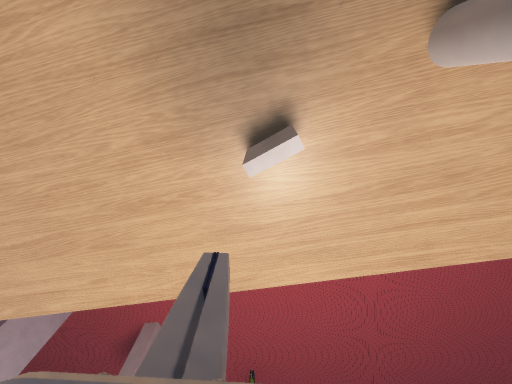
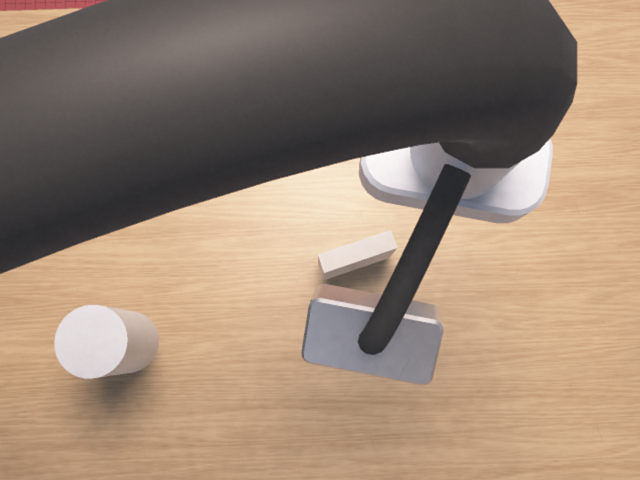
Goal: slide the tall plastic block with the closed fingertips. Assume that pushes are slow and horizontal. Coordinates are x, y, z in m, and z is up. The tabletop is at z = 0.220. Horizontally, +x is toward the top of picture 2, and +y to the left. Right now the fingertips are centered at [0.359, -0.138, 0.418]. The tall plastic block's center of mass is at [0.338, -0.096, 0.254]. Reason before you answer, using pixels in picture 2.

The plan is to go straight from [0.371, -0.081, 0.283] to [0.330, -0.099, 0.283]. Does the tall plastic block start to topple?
Center of mass: [355, 256]
Path: [340, 215] to [360, 260]
The push is 0.063 m up, and the edge of the base is 0.009 m past the center of mass.
Tipping takes table friction over about 0.1, and most tables have more.
Answer: Yes.
